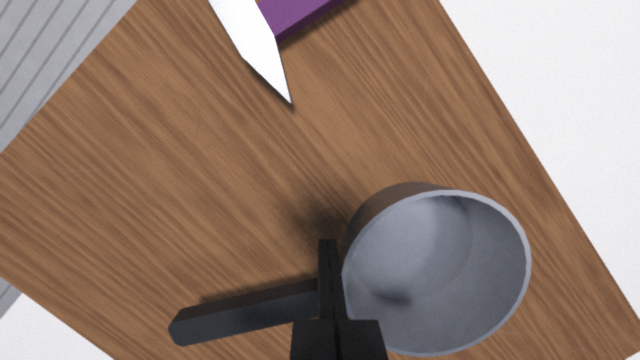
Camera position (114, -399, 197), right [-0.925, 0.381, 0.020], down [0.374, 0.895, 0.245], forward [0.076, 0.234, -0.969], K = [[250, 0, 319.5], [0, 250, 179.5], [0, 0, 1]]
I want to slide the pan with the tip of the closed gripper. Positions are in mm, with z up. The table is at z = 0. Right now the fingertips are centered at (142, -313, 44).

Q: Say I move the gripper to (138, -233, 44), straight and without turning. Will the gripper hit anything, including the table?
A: Yes

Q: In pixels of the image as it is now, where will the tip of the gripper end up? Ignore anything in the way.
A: (370, 338)

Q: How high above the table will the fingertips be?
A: 44 mm

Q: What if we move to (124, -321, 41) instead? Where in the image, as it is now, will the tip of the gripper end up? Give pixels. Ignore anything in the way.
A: (346, 230)

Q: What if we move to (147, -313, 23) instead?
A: (318, 240)
